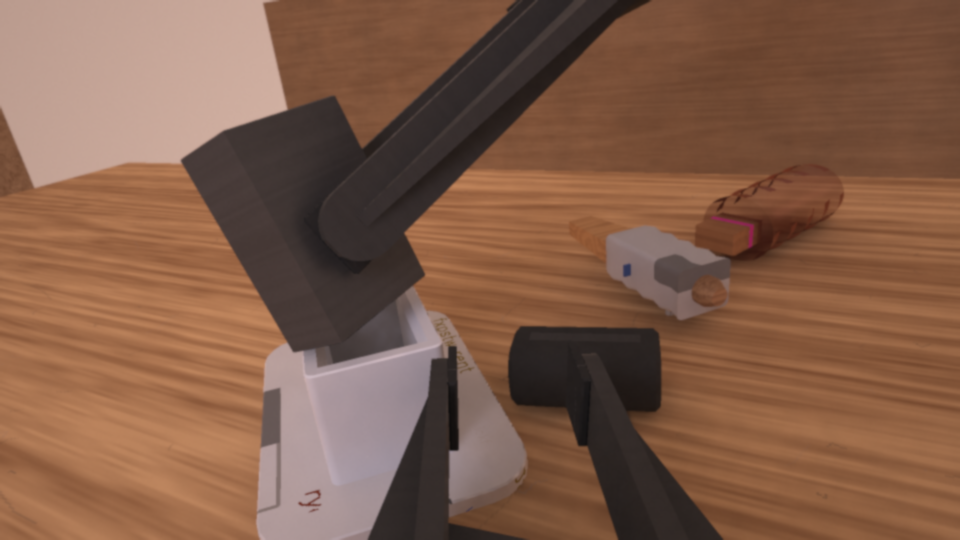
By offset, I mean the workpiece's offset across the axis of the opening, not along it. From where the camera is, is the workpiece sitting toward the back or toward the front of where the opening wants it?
front

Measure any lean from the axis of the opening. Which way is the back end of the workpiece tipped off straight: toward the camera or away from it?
The back end is tipped away from the camera.

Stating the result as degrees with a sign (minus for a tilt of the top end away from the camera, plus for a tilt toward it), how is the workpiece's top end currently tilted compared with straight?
-12°

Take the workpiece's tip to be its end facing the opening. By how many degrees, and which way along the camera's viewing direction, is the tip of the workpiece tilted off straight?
12° toward the camera

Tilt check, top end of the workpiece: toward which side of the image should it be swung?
Right
